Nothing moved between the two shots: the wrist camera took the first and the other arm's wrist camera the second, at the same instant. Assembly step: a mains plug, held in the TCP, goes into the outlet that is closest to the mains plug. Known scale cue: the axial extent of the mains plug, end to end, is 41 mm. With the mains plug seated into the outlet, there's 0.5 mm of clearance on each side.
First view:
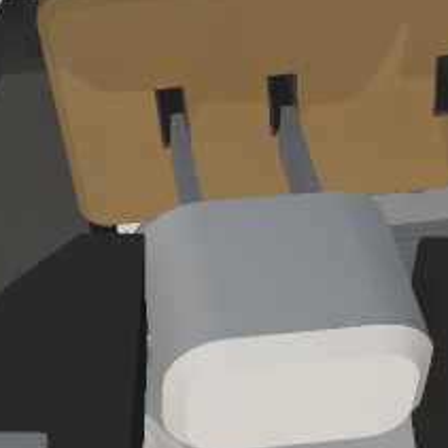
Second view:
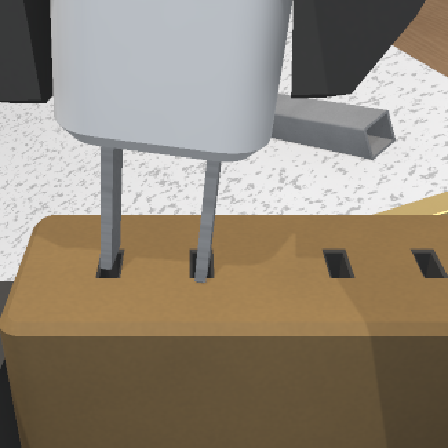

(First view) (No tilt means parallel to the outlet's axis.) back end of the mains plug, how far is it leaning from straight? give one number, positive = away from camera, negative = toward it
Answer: +3°

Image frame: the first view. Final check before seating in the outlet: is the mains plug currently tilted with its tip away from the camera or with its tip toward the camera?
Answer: It is tilted with its tip 3° toward the camera.

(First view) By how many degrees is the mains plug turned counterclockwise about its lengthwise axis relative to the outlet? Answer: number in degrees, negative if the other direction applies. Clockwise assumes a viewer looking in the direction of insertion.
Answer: -7

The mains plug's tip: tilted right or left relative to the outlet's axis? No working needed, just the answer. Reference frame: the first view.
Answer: left

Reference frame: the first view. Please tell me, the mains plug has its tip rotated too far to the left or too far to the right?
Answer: Too far to the left.

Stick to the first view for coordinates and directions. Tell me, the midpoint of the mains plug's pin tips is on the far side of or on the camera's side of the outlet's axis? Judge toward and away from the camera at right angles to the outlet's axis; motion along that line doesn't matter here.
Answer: far side

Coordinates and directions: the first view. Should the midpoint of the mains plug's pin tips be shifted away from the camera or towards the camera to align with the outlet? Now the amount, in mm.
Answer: 2.0 mm towards
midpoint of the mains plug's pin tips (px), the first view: (231, 130)
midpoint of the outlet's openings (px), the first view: (228, 111)
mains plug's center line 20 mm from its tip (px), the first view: (261, 249)
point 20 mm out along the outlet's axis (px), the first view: (242, 224)
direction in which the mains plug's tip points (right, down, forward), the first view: [-0.15, -0.75, 0.65]
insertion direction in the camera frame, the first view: [-0.06, -0.72, 0.69]
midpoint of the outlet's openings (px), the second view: (156, 263)
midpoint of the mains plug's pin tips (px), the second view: (156, 265)
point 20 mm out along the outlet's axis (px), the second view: (151, 121)
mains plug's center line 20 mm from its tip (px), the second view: (165, 124)
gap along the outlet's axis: 0.8 mm
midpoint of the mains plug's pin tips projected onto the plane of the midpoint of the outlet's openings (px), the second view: (156, 270)
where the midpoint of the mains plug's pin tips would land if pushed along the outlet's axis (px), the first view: (230, 126)
